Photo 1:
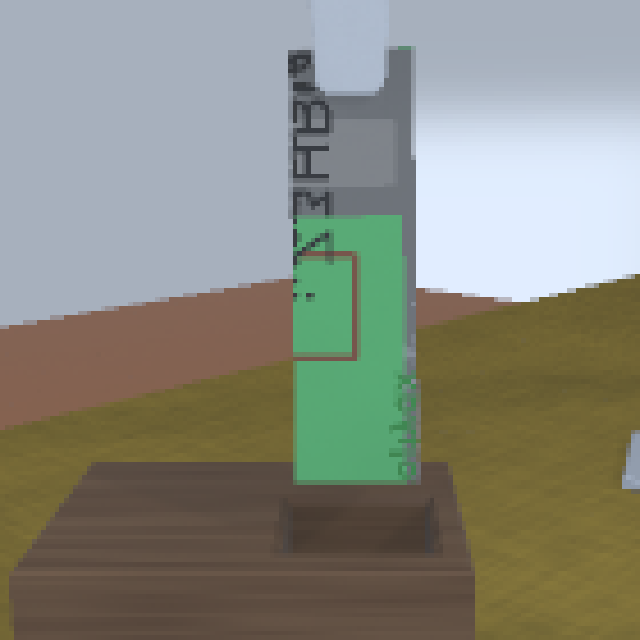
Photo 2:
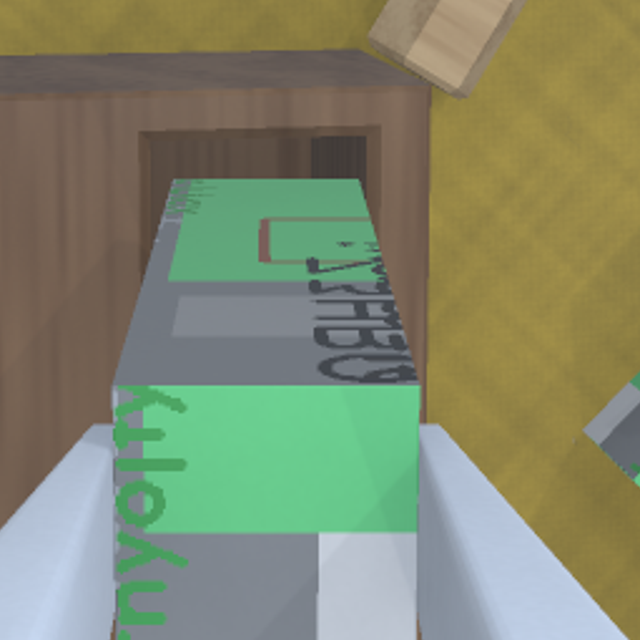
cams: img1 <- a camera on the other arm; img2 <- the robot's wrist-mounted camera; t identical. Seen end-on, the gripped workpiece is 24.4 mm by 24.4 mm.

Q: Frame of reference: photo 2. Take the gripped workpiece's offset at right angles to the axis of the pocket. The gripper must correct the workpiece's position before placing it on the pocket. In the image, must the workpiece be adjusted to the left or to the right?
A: To the right

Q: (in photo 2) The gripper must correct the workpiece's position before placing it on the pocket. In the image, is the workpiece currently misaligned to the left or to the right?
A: To the left

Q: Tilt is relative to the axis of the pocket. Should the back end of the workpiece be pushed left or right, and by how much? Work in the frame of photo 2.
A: Right, 9°
